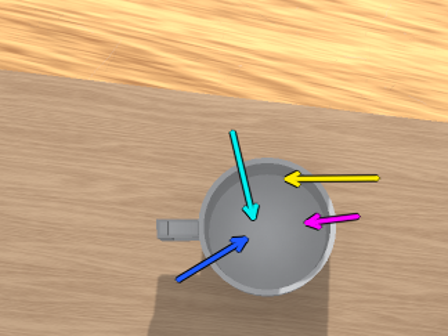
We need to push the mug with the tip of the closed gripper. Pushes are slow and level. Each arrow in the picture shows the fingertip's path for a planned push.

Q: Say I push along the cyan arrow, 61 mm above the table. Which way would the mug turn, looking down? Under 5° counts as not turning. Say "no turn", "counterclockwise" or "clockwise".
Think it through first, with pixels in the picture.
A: The push goes from [232, 132] to [253, 217].
In the picture, it goes mostly down.
The center of mass is at [258, 230].
The push's line passes through the center of mass.
Pushing down, through the center of mass, slides it with almost no turn.
Answer: no turn
